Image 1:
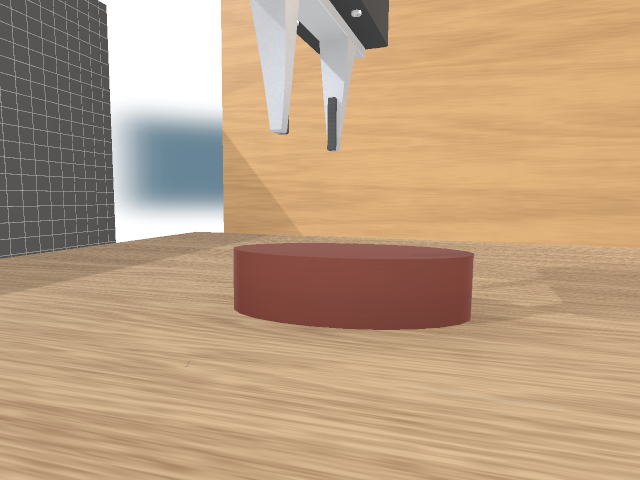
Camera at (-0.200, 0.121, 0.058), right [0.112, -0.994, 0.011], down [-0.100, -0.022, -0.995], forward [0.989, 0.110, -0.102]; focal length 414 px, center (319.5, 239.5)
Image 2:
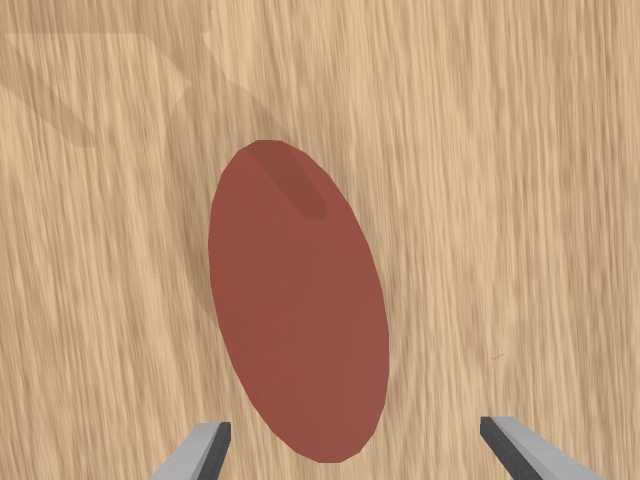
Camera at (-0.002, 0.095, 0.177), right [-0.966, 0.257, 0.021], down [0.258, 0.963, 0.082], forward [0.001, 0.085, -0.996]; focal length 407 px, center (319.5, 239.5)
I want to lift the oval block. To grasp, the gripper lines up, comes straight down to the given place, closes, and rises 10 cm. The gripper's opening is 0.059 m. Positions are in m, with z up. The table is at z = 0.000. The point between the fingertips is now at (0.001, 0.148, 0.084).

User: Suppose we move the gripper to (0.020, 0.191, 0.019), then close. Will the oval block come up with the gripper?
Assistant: No

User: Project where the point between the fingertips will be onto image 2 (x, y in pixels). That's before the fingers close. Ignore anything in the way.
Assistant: (319, 450)

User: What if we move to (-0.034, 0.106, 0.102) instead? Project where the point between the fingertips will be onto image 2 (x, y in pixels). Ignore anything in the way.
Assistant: (493, 220)
